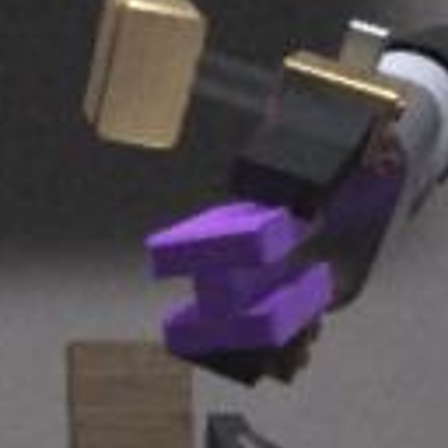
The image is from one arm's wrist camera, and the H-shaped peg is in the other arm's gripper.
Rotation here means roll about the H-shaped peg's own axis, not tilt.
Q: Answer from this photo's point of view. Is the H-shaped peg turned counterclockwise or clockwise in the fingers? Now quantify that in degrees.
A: 28° counterclockwise
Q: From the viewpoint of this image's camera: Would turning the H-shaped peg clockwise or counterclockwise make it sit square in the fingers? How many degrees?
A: 28° clockwise
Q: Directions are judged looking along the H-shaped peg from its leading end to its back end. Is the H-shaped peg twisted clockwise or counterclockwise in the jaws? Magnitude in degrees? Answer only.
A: 28° counterclockwise
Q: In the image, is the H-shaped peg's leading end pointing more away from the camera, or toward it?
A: Toward
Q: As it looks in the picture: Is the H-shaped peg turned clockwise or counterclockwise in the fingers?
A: Counterclockwise
